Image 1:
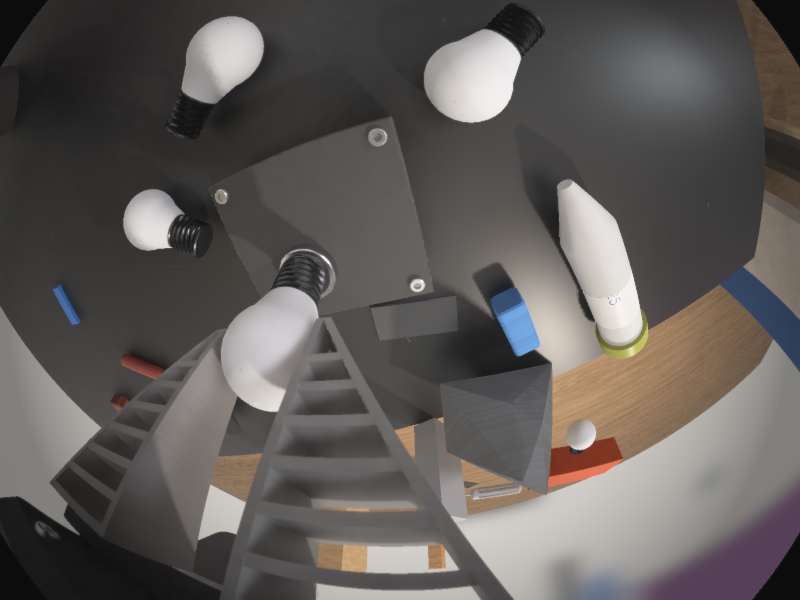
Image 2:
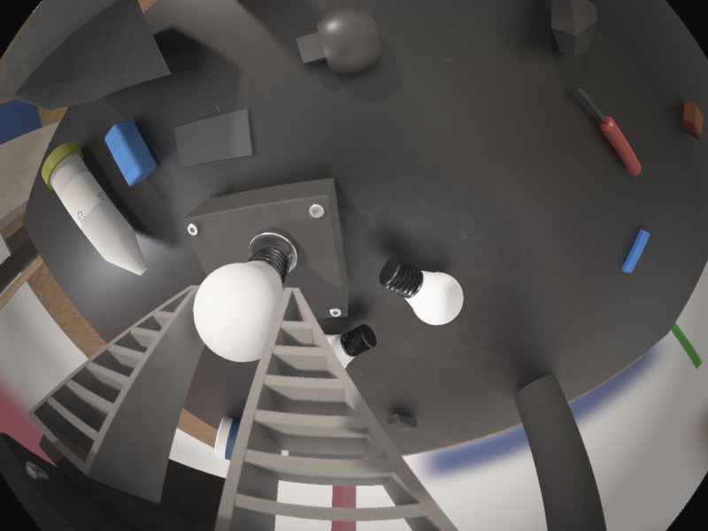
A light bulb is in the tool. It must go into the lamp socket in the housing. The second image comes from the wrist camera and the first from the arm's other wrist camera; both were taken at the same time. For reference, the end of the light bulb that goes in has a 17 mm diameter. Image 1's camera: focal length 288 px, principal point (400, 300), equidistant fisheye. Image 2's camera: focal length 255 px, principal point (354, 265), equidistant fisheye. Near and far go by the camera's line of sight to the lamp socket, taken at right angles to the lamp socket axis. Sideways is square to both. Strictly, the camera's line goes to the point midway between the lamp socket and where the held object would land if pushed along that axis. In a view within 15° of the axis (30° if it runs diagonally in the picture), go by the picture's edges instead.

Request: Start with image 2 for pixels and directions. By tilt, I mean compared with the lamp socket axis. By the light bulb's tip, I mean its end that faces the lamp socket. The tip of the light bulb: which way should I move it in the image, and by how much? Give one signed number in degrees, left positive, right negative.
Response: 4°
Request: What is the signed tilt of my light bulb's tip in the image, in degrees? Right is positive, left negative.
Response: 4°
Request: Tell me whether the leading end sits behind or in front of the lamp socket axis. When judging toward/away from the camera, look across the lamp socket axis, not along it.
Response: behind
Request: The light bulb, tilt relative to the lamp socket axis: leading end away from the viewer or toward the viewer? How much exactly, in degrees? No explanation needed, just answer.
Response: away, 8 degrees
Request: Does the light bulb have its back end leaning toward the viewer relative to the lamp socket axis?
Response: yes
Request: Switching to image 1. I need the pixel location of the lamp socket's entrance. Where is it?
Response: (306, 276)
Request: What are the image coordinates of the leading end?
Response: (303, 273)
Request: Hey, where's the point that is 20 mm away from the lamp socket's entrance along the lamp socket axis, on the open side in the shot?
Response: (289, 309)
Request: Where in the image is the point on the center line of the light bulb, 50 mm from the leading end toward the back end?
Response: (261, 402)
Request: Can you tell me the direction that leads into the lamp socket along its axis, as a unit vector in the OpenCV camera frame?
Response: [0.00, -0.57, 0.82]
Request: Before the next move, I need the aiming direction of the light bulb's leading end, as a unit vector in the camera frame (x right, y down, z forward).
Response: [-0.01, -0.69, 0.72]
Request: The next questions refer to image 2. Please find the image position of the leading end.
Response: (271, 262)
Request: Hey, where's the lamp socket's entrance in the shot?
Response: (272, 256)
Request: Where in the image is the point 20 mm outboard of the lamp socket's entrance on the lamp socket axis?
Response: (258, 286)
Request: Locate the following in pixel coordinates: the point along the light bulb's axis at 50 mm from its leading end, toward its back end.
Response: (224, 343)
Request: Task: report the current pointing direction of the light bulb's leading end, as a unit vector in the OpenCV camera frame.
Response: [-0.02, -0.43, 0.90]
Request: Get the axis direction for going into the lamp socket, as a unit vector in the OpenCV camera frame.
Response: [0.00, -0.57, 0.82]
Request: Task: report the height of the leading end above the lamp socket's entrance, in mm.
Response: 1.4 mm
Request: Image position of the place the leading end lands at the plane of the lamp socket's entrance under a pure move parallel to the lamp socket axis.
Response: (272, 260)
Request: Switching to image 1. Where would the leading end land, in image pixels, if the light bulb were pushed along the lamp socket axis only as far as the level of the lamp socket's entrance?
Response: (304, 271)
